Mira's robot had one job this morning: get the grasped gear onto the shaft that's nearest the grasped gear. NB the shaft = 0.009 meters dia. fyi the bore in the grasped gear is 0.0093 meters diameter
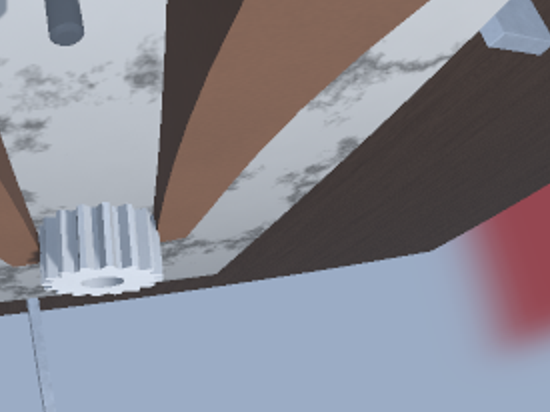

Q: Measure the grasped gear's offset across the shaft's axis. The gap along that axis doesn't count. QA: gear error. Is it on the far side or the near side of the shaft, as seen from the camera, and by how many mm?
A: Far side, 3.3 mm
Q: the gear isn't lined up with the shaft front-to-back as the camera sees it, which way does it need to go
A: forward, toward the camera
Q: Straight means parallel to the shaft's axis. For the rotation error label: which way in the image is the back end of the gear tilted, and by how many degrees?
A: Left, 5.8°
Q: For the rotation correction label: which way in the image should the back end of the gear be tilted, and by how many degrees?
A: Right, 5.8°
